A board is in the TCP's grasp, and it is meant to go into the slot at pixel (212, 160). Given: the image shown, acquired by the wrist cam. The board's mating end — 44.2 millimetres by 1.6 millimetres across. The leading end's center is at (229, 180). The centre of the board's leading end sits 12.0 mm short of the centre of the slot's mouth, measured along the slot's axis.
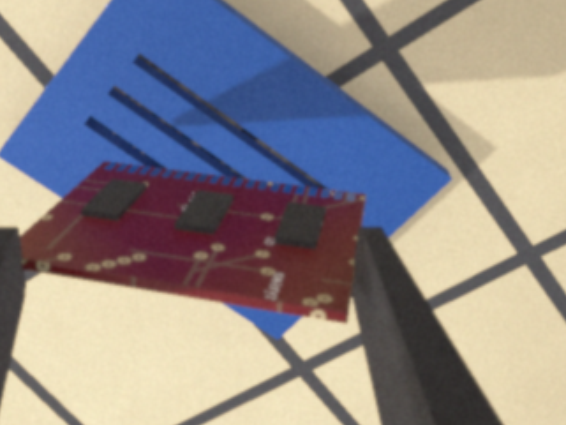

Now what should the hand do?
Swing the board's rear end 12° to the right and 9° further from the camera, pivoting on its leading end. Twist it 37° clockwise, as seen from its rear end. Shift the board 3.3 mm to the left and 3.1 mm further from the camera. Then slide it straight in.
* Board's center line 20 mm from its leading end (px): (199, 229)
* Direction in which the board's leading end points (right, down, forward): [0.26, -0.26, 0.93]
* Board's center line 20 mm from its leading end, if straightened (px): (226, 252)
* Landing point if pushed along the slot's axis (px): (231, 146)
